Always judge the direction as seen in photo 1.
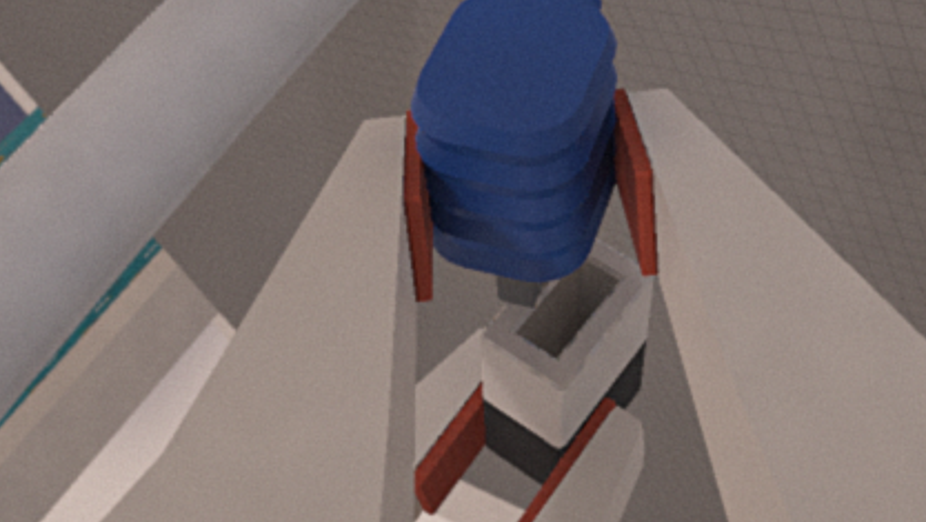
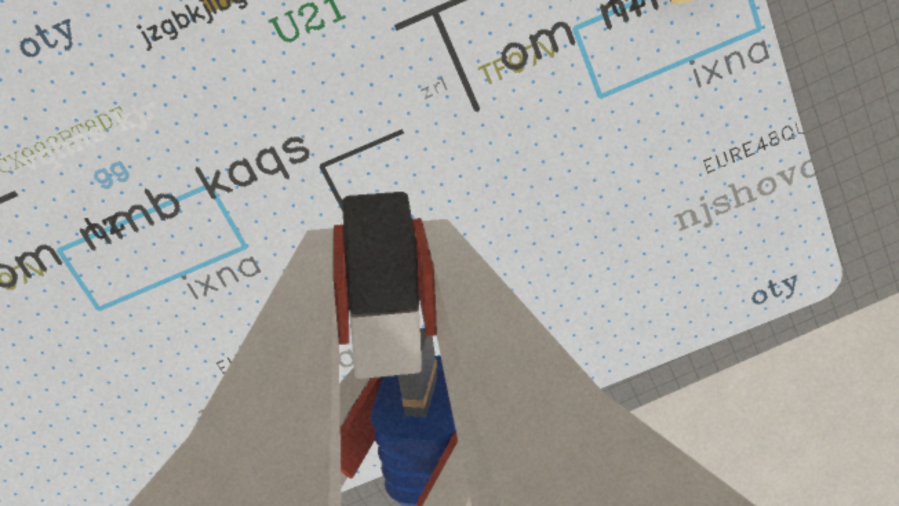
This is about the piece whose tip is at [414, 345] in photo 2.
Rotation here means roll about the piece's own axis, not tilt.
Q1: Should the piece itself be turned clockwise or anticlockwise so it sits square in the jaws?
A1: anticlockwise

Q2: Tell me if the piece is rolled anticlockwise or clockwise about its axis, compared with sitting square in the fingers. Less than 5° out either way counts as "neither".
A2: clockwise
